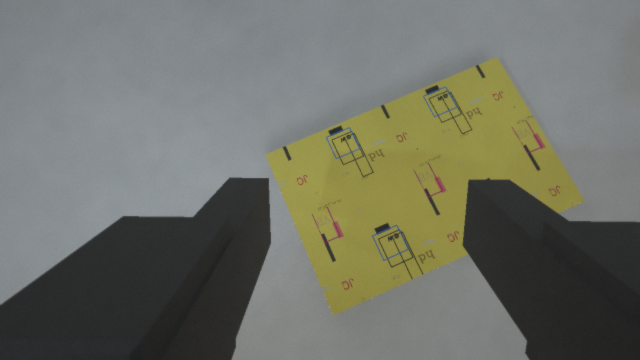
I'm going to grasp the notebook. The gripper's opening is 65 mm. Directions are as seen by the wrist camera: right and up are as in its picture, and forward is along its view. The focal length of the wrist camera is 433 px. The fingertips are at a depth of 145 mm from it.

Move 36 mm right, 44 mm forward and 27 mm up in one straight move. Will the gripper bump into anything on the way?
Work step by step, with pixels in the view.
Path of the gripper's tip: [366, 211] to [437, 142]
Height above the table: 69 mm to 32 mm
Nothing is in the way.
Answer: No.

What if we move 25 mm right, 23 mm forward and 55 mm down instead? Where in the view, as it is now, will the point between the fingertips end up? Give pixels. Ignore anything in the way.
[424, 349]

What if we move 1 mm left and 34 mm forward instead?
[356, 205]

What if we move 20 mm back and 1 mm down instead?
[375, 218]

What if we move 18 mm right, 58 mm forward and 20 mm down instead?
[392, 244]

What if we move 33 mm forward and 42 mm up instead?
[358, 102]

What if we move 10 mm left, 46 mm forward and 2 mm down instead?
[332, 207]

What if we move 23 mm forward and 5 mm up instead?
[360, 195]

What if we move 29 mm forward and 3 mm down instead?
[358, 214]
